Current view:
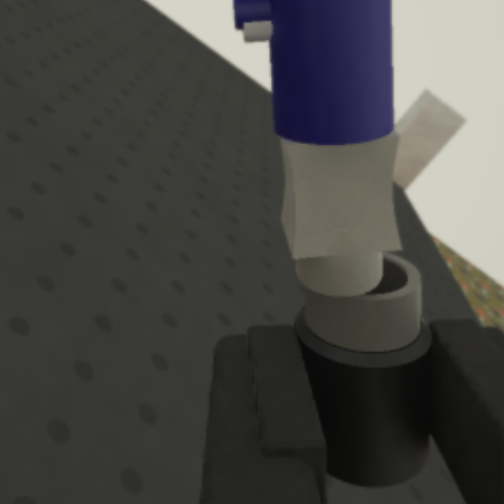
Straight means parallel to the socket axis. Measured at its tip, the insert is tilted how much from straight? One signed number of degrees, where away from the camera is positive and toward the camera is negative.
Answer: +4°
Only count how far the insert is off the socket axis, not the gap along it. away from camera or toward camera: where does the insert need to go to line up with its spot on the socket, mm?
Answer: away from camera, 2.5 mm
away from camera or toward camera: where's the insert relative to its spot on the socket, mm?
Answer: toward camera, 2.5 mm
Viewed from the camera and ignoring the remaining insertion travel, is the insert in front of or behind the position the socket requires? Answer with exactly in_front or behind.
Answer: in_front
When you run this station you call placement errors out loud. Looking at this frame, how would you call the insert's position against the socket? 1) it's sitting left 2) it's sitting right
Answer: 1
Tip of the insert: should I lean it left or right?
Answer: Left.
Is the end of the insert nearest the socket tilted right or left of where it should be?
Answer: right
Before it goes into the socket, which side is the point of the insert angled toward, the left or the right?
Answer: It's angled toward the right.
